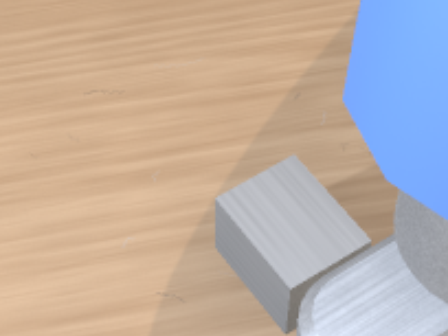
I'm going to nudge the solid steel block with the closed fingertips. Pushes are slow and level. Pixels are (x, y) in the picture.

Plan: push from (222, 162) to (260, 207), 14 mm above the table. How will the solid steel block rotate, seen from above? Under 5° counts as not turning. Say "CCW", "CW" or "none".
none
